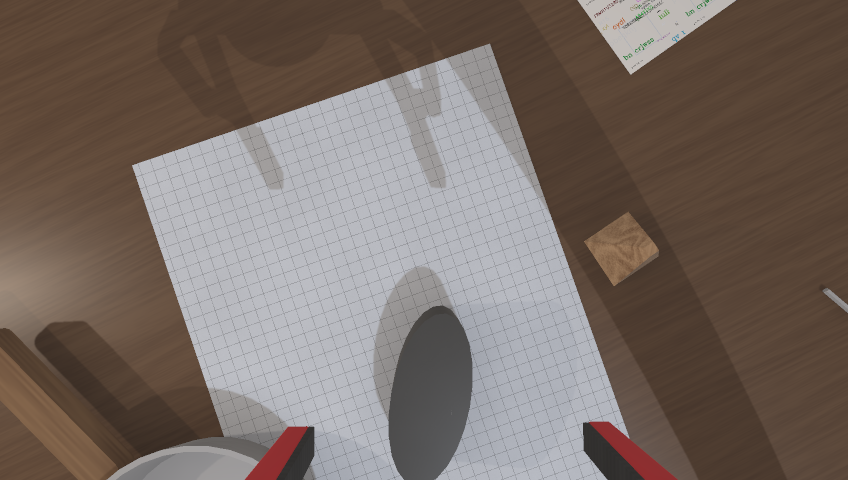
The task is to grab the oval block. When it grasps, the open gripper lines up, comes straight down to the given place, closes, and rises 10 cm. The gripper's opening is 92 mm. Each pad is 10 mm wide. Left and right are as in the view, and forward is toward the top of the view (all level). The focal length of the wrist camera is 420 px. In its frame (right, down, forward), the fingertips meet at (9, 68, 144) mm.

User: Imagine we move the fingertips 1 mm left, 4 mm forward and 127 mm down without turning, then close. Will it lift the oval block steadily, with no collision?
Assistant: Yes

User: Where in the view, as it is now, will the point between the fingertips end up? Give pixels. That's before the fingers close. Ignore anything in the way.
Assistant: (433, 343)
